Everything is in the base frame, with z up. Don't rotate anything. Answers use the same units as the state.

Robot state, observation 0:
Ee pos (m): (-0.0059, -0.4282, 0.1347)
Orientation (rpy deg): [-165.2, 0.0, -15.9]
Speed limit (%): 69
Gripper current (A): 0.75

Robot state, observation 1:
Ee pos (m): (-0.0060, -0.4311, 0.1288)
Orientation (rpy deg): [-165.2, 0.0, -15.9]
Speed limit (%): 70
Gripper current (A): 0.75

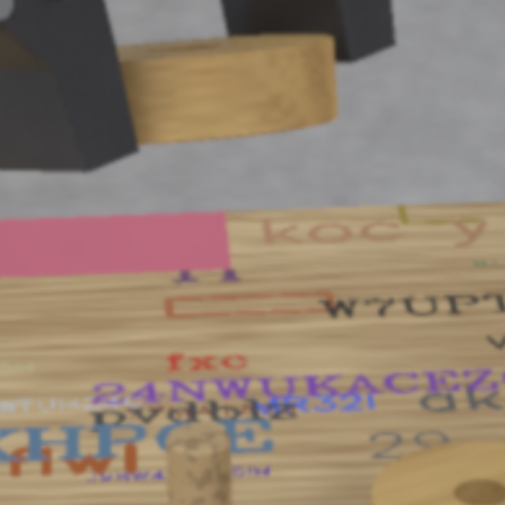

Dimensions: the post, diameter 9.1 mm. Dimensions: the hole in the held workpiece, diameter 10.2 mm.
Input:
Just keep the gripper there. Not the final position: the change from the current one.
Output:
(0.0000, 0.0000, 0.0000)

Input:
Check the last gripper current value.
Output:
0.75 A

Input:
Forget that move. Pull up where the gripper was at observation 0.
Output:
(-0.0059, -0.4282, 0.1347)
